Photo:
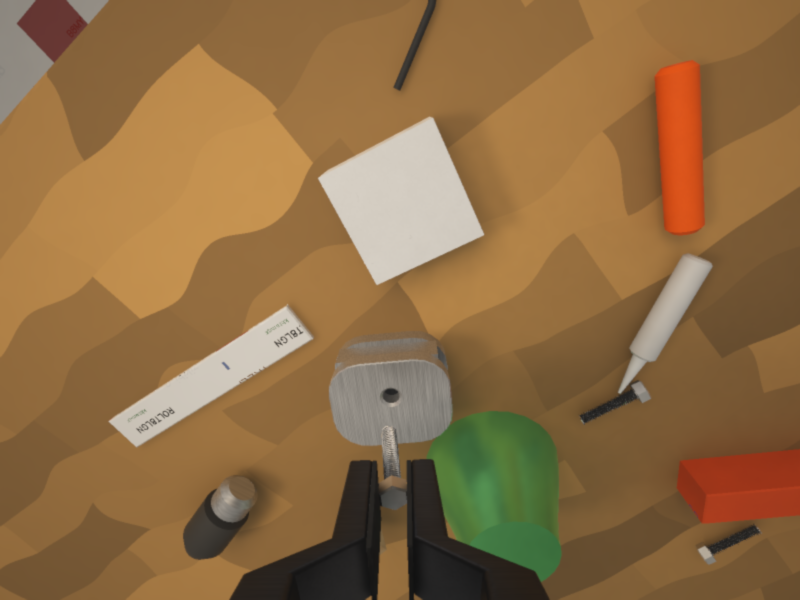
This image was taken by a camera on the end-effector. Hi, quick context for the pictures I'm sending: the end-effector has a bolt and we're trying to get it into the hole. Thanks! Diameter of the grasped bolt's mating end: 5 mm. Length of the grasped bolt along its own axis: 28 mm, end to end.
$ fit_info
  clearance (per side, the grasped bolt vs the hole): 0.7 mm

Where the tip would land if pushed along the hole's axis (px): (390, 399)

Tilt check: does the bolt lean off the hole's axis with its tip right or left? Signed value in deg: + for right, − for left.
-5

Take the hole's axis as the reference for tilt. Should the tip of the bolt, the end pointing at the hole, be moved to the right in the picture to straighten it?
Yes
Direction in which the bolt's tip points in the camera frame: [-0.07, -0.40, 0.92]
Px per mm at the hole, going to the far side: 2.3
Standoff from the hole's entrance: 18 mm
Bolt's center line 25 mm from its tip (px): (393, 490)
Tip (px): (388, 431)
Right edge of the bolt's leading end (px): (396, 431)
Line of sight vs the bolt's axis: 39 degrees

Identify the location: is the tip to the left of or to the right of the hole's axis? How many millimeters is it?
0 mm
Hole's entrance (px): (391, 397)

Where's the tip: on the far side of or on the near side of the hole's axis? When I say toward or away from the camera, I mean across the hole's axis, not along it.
Far side

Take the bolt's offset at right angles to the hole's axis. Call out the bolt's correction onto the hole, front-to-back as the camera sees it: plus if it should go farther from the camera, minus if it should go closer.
-1 mm

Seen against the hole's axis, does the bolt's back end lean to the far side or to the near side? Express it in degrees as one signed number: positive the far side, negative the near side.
1

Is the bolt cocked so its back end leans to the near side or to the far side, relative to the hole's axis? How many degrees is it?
Far side, 1 degree
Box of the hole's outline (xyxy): [382, 389, 399, 404]
